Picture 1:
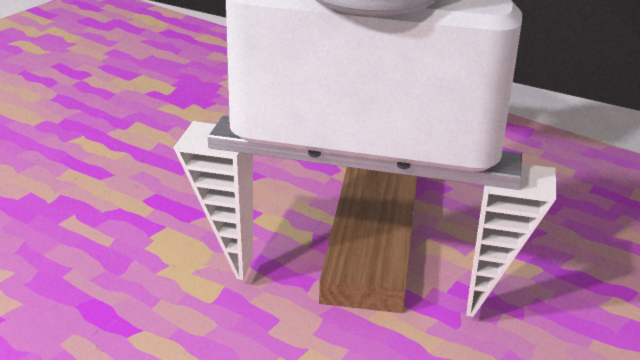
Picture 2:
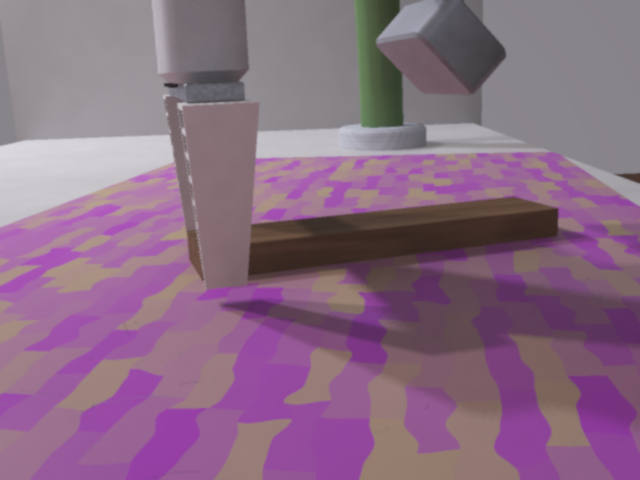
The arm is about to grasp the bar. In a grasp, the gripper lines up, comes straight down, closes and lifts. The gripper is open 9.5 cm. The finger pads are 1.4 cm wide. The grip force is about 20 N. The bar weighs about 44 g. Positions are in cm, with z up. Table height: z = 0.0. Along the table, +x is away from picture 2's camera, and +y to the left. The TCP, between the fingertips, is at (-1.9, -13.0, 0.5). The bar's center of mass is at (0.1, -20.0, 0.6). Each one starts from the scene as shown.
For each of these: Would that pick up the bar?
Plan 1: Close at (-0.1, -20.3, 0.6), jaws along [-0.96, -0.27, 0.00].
Yes.
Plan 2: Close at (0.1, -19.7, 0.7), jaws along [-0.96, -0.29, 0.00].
Yes.
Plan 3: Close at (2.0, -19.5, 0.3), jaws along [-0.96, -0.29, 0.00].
Yes.
